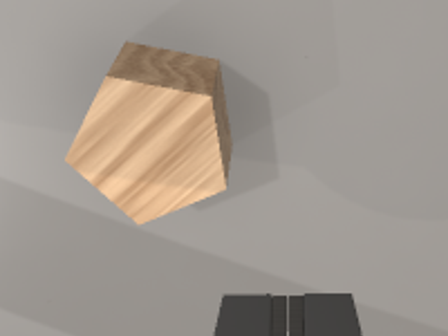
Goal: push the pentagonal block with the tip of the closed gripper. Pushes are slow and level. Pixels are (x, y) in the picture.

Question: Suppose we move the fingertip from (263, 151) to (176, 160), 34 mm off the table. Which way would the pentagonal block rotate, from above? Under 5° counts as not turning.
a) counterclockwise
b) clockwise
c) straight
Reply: b
